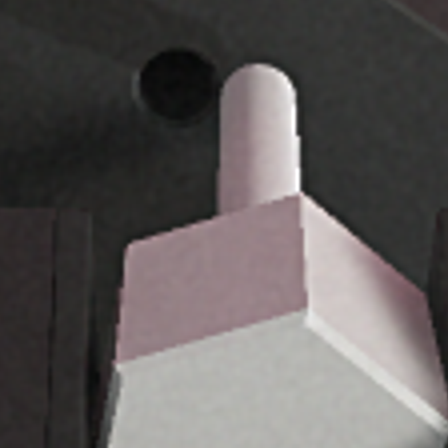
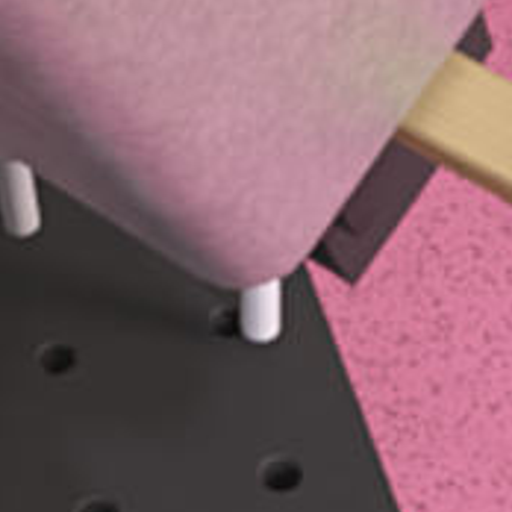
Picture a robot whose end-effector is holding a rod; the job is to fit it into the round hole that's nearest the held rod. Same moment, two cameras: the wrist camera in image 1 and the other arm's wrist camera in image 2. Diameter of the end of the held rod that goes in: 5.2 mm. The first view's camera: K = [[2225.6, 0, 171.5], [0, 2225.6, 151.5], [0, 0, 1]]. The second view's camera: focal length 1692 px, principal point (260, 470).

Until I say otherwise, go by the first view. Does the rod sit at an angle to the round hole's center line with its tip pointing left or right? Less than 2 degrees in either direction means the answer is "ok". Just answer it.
ok

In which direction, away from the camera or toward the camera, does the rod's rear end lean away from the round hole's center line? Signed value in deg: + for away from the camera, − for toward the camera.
-2

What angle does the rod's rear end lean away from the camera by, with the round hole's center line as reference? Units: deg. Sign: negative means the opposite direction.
-2

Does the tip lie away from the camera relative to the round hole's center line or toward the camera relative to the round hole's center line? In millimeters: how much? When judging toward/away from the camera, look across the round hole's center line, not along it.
0.2 mm toward

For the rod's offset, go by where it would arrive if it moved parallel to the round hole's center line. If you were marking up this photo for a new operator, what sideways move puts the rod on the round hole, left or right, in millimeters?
Left, 5.7 mm

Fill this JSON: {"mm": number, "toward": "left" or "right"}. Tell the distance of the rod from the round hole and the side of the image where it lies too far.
{"mm": 5.7, "toward": "right"}

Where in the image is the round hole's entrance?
(176, 87)

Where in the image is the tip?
(257, 97)

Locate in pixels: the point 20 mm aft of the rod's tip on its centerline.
(259, 214)

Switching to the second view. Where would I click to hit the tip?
(260, 328)

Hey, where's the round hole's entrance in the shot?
(228, 321)

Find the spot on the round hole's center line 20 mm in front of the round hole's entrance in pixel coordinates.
(225, 226)

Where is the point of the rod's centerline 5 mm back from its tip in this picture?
(260, 304)

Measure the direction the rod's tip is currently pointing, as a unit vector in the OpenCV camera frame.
[0.00, 0.61, 0.79]

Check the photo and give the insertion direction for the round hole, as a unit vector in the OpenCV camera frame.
[0.01, 0.58, 0.82]

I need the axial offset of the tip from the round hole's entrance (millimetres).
2.5

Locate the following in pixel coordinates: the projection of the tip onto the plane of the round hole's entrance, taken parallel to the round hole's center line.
(260, 339)

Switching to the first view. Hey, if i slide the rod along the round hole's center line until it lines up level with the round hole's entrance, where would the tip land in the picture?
(256, 83)

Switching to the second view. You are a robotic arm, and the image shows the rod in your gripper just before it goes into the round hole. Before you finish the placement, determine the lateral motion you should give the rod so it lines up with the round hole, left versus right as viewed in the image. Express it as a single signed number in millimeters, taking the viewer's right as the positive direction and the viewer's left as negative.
-4.5 mm

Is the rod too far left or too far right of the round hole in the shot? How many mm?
Right, 4.5 mm
